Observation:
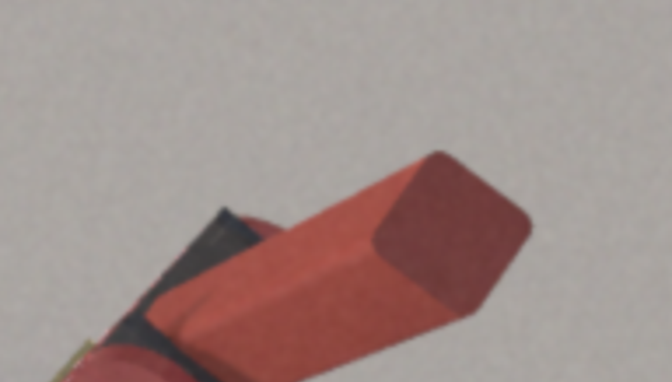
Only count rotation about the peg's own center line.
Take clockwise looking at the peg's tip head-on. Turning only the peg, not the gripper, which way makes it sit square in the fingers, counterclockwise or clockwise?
clockwise
